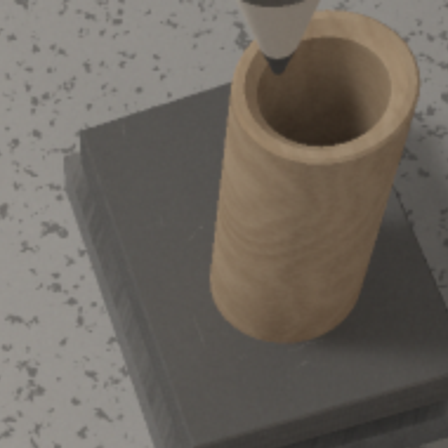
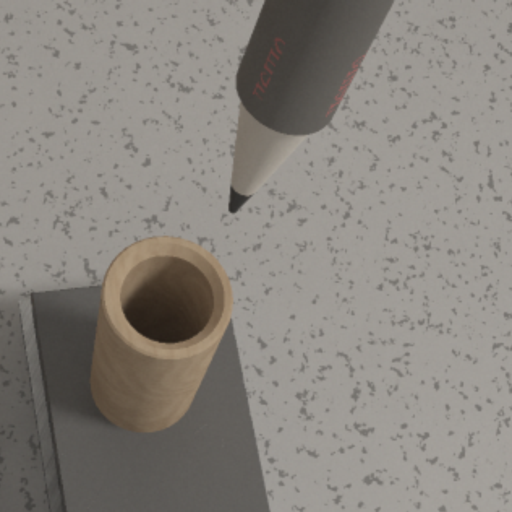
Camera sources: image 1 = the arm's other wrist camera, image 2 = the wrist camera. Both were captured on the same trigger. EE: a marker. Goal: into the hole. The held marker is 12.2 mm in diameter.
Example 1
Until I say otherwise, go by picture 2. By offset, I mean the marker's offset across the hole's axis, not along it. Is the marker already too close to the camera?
No

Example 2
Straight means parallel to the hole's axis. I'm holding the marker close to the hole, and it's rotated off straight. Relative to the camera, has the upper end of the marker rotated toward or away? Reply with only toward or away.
away

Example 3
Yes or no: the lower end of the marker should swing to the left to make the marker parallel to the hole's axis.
no

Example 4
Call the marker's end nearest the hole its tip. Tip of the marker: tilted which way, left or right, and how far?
3° to the left
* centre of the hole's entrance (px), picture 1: [324, 83]
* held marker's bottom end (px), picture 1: [278, 69]
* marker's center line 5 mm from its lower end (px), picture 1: [279, 45]
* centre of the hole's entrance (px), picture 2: [168, 295]
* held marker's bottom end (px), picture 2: [232, 209]
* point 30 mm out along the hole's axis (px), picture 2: [194, 205]
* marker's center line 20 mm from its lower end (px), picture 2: [274, 117]
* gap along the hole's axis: 14.8 mm
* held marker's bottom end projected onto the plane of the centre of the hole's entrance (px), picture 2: [216, 253]
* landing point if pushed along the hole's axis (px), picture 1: [265, 151]

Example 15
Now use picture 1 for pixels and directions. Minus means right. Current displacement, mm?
4.7 mm

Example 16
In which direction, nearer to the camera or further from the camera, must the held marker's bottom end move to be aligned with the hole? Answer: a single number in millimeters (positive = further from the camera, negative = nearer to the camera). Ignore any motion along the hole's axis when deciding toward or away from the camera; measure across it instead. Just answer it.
+8.8

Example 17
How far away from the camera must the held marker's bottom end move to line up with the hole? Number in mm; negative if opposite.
+8.8
